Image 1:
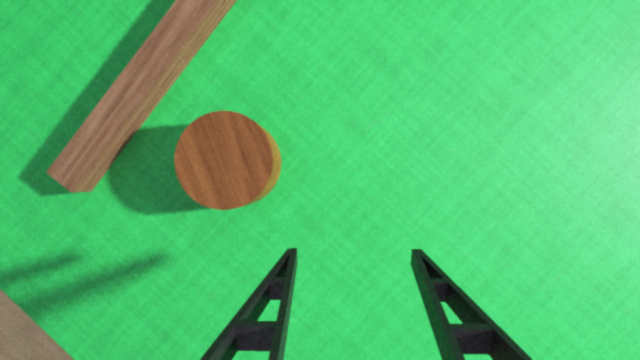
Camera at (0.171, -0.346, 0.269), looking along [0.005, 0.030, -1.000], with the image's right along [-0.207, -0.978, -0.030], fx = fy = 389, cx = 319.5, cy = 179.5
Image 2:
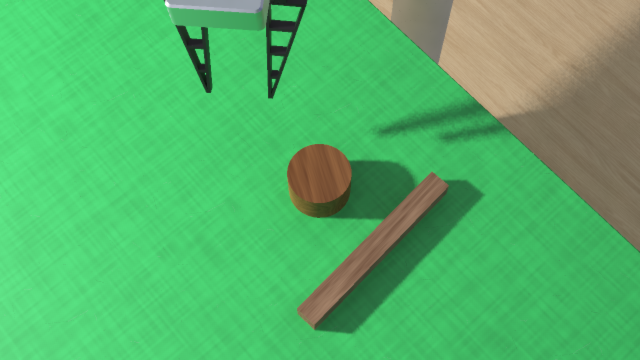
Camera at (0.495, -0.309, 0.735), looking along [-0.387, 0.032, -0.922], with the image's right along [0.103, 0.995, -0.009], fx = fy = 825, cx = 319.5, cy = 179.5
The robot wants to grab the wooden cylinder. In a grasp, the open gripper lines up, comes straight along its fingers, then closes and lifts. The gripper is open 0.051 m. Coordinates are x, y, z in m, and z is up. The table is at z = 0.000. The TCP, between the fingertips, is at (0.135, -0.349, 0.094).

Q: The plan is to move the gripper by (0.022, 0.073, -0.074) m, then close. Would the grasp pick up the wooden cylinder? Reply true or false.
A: false

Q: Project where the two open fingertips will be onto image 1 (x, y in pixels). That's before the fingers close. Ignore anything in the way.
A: (190, 222) and (269, 223)

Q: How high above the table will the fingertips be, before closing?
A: 0.020 m

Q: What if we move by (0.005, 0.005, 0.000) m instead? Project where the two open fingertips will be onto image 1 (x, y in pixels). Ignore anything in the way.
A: (284, 246) and (398, 247)

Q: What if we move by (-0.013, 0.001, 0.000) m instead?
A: (300, 284) and (414, 286)
